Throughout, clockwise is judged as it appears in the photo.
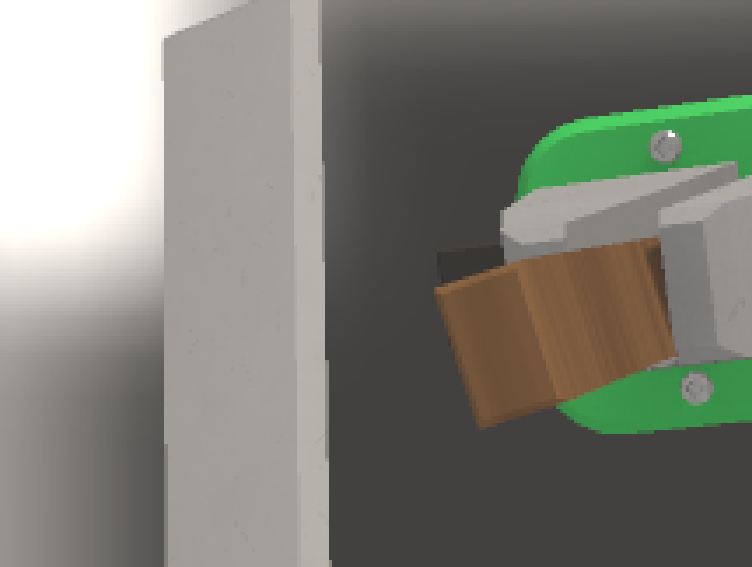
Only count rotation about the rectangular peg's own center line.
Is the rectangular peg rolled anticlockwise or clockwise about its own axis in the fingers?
anticlockwise
